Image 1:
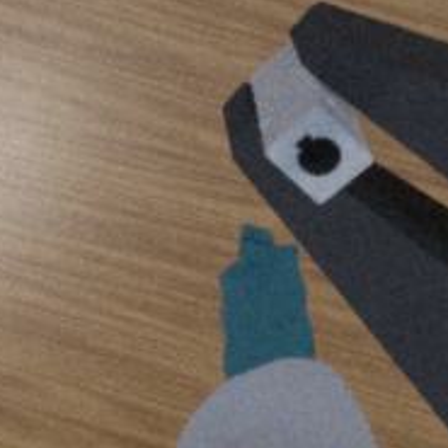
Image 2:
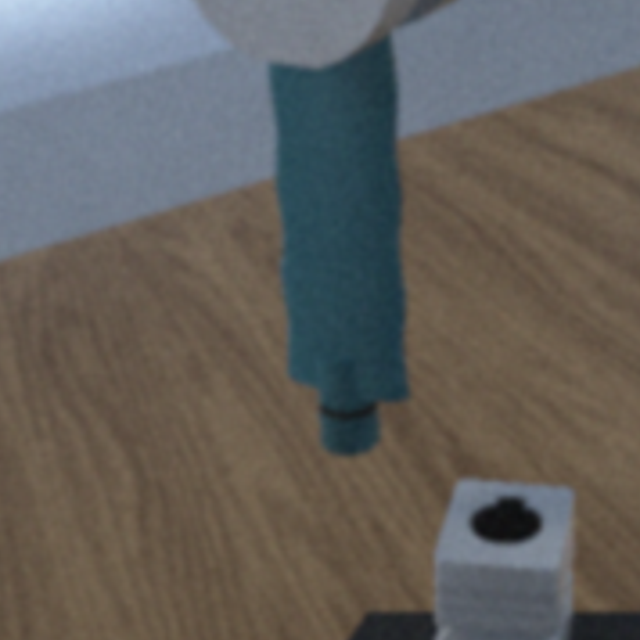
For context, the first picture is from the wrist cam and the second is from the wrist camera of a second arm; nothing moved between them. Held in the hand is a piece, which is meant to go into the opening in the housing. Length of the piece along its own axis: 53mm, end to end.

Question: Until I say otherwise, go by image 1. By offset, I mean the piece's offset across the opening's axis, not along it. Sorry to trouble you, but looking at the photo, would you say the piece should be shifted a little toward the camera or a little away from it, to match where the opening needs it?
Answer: toward
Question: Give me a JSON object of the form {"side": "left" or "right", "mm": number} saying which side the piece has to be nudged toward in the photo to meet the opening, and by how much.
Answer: {"side": "right", "mm": 9.6}
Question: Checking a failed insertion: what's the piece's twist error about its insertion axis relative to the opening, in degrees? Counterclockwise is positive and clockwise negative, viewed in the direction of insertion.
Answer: -17°
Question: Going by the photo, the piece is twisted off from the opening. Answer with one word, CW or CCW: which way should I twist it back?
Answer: CCW
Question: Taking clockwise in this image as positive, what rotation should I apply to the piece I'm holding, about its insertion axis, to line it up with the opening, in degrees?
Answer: -17°
